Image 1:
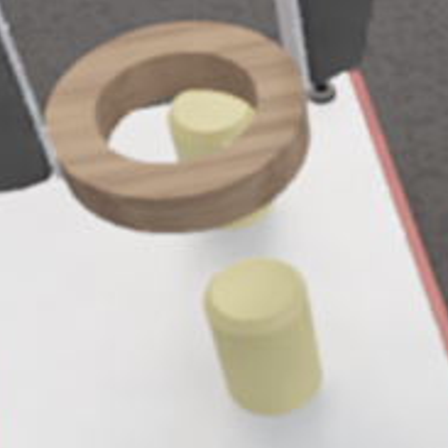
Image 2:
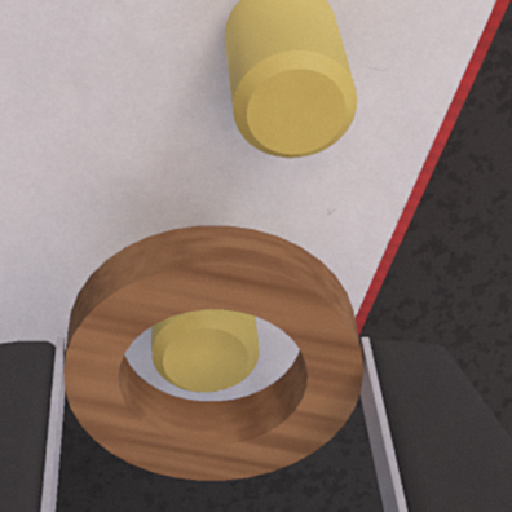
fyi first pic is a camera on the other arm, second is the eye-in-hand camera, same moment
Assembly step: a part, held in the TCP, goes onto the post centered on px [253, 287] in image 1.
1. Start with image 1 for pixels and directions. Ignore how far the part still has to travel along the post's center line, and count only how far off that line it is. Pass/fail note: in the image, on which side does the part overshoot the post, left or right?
Left

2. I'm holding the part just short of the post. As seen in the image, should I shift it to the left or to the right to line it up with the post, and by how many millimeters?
To the right, 4 mm

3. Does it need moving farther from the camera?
No.

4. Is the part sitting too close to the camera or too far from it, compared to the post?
Too far

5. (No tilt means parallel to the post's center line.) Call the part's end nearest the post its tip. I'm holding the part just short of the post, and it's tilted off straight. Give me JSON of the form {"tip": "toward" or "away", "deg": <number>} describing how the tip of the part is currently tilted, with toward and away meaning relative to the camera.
{"tip": "away", "deg": 2.0}

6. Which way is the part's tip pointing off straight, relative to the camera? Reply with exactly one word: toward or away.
away

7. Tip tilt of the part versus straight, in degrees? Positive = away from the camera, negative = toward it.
+2.0°
